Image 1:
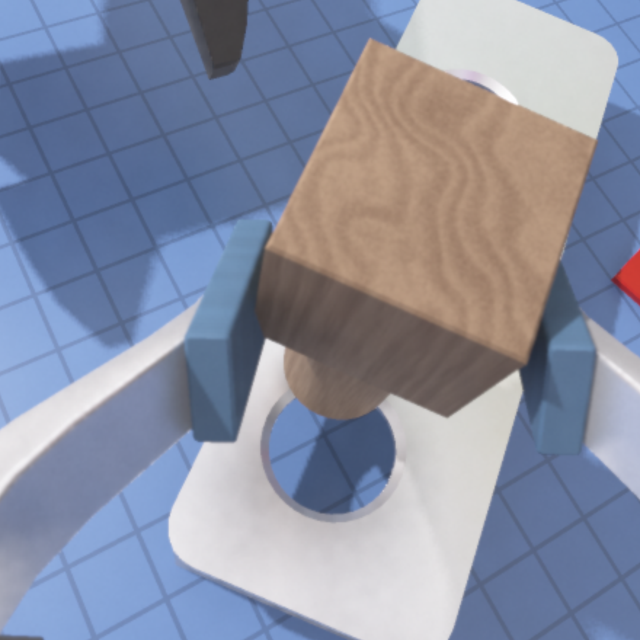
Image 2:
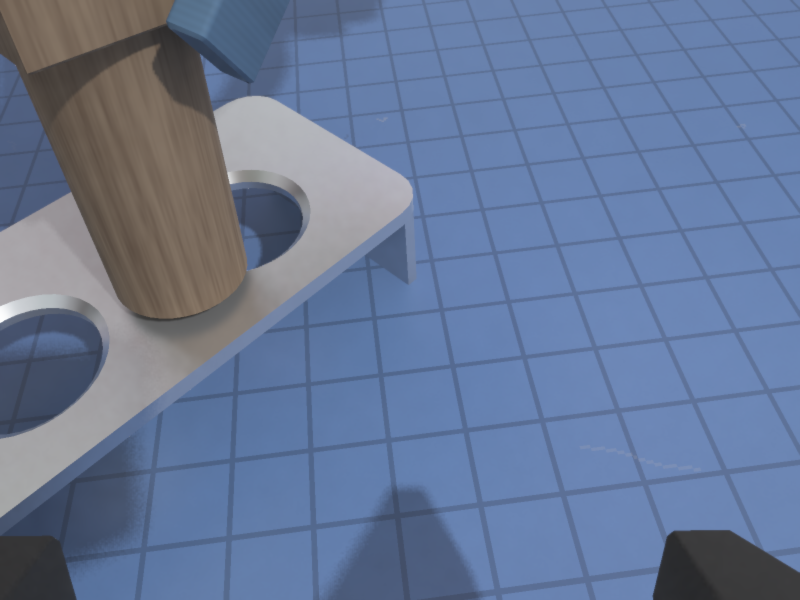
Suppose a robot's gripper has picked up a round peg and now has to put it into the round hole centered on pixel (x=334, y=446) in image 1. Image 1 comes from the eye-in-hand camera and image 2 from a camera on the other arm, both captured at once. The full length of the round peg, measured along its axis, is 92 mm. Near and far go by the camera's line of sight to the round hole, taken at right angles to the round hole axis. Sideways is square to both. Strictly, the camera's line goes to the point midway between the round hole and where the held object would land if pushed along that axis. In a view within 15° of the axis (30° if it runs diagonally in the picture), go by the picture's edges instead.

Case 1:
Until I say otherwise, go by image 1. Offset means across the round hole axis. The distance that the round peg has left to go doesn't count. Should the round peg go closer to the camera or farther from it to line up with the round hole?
Closer

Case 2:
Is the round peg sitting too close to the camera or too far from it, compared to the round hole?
Too far

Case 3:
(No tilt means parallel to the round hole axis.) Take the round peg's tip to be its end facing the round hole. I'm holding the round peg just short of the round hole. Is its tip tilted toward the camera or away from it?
Away from the camera.

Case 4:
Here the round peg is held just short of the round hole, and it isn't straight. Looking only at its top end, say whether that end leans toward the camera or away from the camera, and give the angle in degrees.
Toward the camera, 5.1°
